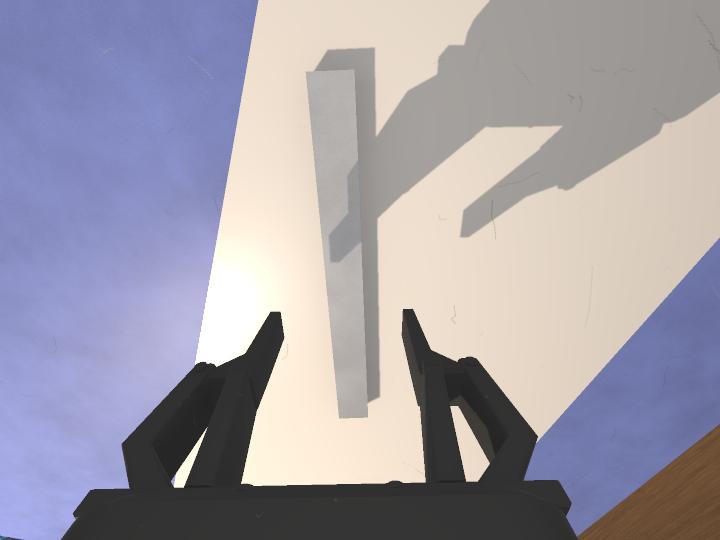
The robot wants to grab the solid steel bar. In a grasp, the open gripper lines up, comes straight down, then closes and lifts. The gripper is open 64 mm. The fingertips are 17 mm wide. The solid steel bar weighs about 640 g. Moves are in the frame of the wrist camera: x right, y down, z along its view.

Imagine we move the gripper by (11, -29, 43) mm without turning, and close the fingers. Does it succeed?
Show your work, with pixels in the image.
Open fingertips: (315, 270) and (410, 268)
Their height above the table: 3 mm
Way in: clear.
The fingers overlap it by 11 mm from their tips.
Width at the pads: 24 mm
Once gripped, the pads press on it head-on.
Weight: about 640 g
Center of mass: (345, 283), 8 mm horizontally from the middle of where it's gripped
The pads can hold that.
Answer: Yes.

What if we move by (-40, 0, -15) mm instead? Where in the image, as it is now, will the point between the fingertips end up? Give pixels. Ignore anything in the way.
(258, 329)

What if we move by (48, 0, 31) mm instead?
(419, 315)

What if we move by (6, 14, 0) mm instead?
(353, 349)

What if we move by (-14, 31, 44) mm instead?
(325, 358)

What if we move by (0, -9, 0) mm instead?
(342, 306)

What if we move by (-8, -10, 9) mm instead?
(329, 302)

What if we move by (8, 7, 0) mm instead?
(357, 336)

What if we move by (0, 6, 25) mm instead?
(344, 325)
